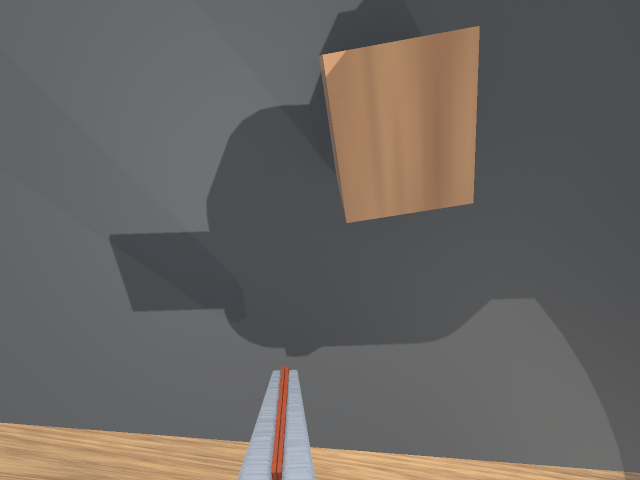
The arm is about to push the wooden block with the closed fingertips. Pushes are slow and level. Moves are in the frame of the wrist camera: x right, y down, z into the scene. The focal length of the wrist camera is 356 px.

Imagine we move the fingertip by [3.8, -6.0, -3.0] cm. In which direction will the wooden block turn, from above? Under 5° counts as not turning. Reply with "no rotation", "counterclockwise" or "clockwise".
counterclockwise

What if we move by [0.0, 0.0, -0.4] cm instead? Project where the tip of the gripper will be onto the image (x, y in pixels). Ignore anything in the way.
[285, 389]
